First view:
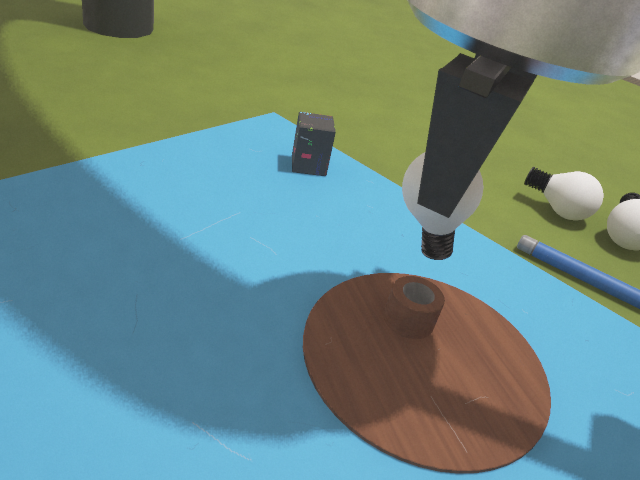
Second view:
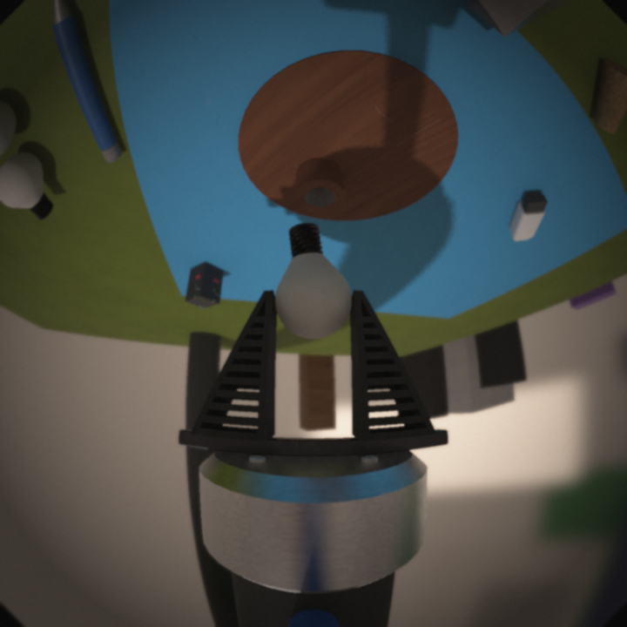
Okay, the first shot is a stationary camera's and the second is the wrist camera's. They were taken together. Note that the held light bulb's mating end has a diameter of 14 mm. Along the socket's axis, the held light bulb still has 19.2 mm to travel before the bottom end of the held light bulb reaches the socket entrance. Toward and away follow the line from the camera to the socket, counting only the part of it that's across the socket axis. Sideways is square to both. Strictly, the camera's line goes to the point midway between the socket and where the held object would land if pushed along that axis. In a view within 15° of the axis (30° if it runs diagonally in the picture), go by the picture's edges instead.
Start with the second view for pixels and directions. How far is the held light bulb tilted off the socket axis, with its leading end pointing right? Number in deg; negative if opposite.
-6.6

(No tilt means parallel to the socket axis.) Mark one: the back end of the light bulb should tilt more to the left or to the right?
left

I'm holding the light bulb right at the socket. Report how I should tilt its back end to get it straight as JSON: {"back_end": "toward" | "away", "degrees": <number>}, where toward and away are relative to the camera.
{"back_end": "toward", "degrees": 11.9}

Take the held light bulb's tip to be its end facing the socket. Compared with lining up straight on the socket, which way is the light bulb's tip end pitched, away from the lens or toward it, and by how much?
Toward the lens, 11.9°

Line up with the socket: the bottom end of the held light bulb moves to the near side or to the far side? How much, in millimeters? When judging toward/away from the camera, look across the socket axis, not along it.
0.2 mm to the far side
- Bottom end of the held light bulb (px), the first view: (436, 251)
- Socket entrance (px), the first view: (418, 293)
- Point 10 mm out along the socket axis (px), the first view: (425, 276)
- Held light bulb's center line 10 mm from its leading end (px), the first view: (438, 232)
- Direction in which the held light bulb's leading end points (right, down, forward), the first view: [0.07, 0.80, 0.59]
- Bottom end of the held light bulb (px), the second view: (303, 229)
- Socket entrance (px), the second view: (320, 197)
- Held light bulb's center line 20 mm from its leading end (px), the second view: (309, 271)
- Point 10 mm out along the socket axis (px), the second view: (320, 213)
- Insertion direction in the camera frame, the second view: [-0.02, -0.95, 0.31]
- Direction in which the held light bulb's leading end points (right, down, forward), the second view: [-0.13, -0.99, 0.11]
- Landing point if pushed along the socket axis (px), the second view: (303, 197)
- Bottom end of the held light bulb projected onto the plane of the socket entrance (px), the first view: (424, 284)

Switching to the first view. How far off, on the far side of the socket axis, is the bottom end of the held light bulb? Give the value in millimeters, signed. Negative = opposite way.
7.7

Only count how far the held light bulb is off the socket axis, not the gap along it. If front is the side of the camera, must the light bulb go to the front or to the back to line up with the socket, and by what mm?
To the front, 7.7 mm.
